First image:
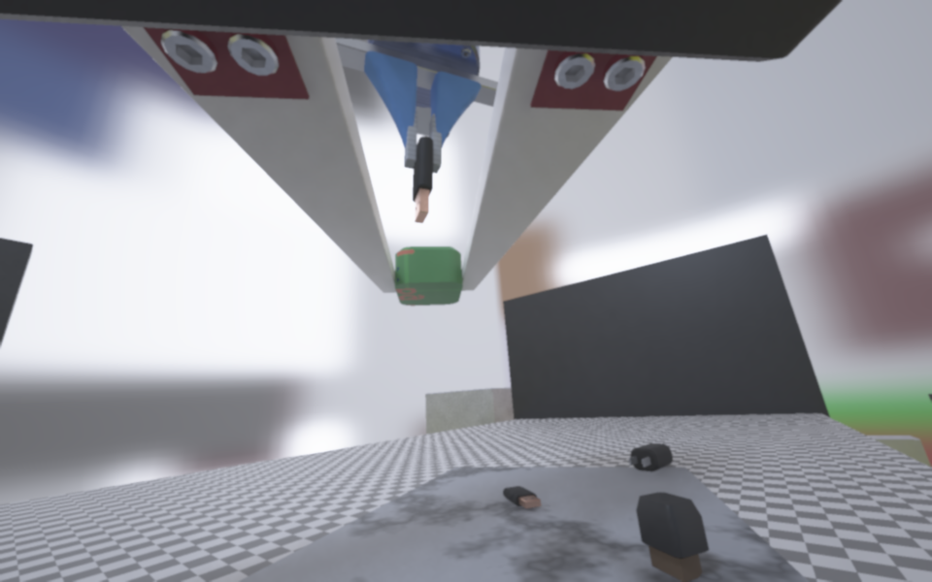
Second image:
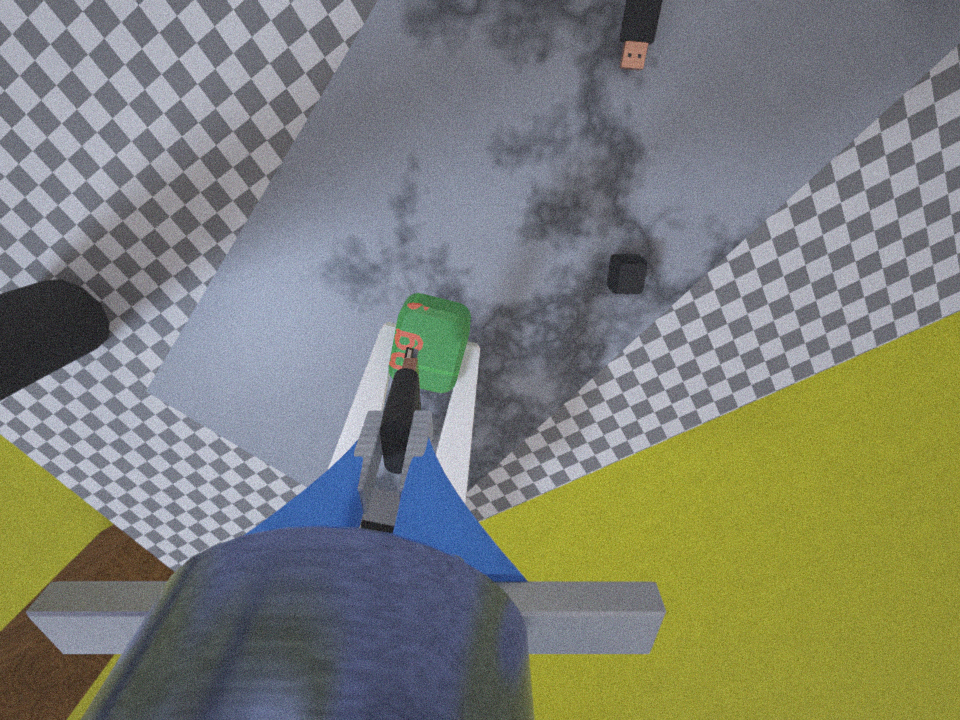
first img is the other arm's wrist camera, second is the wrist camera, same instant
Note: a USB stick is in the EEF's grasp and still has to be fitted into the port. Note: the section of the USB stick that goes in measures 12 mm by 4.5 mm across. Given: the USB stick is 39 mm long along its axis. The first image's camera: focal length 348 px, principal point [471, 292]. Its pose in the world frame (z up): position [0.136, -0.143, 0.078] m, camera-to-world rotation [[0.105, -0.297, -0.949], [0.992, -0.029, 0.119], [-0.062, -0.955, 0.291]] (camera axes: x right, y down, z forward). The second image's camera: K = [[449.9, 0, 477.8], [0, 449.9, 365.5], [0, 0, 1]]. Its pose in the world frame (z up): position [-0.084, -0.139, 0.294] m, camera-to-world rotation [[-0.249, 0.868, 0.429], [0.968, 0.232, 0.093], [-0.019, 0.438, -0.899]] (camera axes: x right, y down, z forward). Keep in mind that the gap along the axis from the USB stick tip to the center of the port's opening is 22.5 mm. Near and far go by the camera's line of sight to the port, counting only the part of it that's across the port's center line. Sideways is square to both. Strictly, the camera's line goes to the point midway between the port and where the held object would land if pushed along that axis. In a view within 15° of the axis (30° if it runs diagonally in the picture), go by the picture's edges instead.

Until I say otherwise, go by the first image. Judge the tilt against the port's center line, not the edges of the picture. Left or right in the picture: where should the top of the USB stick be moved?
Left
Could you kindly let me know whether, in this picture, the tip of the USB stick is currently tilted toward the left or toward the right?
The tip is tilted toward the left.
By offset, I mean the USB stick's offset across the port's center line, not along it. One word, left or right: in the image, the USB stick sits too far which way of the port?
right
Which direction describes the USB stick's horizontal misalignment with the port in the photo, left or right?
Right
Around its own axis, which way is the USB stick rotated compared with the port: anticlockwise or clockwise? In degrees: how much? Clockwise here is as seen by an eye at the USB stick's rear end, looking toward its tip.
anticlockwise, 14°
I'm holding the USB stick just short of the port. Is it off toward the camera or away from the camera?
It's off away from the camera.
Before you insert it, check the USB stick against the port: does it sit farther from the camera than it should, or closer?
Farther
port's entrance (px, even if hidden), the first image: [414, 255]
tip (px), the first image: [421, 217]
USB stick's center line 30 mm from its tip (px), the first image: [423, 162]
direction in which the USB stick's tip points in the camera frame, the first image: [0.01, 0.96, -0.26]
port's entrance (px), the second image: [409, 362]
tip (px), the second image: [412, 373]
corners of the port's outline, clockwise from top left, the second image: [406, 346], [418, 349], [412, 377], [400, 374]
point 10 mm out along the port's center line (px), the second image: [405, 374]
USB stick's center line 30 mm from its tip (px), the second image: [400, 427]
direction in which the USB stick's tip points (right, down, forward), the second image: [-0.02, -0.48, 0.88]
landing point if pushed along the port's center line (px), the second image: [421, 346]
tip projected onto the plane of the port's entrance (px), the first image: [422, 262]
